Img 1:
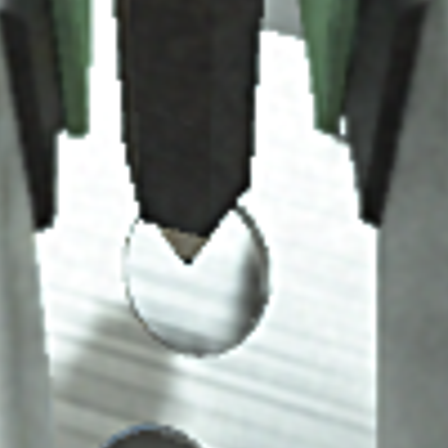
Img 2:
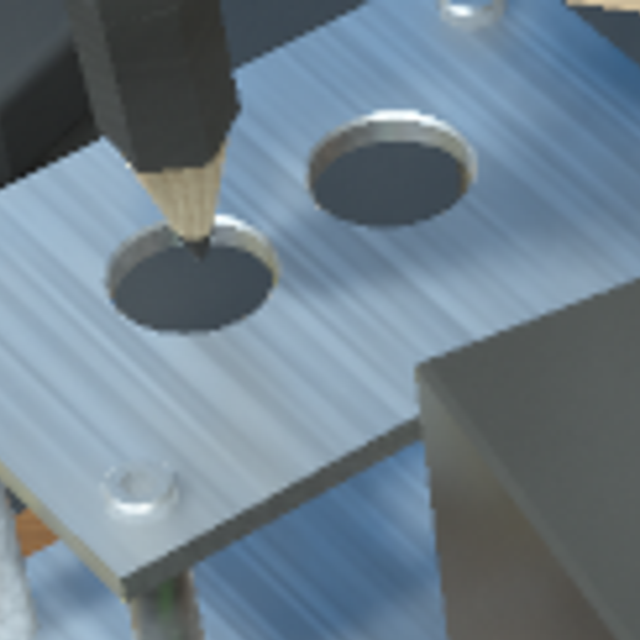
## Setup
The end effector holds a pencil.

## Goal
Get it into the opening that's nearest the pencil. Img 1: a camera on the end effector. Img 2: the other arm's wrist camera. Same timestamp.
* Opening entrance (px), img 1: (197, 266)
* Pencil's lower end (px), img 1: (187, 259)
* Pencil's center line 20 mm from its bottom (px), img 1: (186, 139)
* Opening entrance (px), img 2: (192, 273)
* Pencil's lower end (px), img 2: (200, 254)
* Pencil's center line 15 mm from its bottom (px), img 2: (169, 119)
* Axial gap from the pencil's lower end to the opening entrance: 2.4 mm
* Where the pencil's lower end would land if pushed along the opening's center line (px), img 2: (205, 280)
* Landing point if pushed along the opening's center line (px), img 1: (183, 266)
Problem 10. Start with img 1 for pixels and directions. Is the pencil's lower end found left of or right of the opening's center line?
Left
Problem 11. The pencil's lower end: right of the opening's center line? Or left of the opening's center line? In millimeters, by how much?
1.2 mm left
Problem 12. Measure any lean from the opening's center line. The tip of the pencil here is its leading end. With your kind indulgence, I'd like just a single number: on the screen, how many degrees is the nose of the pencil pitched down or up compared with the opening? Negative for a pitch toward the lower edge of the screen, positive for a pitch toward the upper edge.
-10°
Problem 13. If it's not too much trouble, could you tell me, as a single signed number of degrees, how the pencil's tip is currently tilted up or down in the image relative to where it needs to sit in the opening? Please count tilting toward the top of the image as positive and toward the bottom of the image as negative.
-10°
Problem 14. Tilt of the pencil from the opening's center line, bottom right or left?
Right
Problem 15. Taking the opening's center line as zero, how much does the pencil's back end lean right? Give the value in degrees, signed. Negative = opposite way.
-8
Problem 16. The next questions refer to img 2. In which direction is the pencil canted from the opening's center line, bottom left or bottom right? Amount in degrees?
2° right
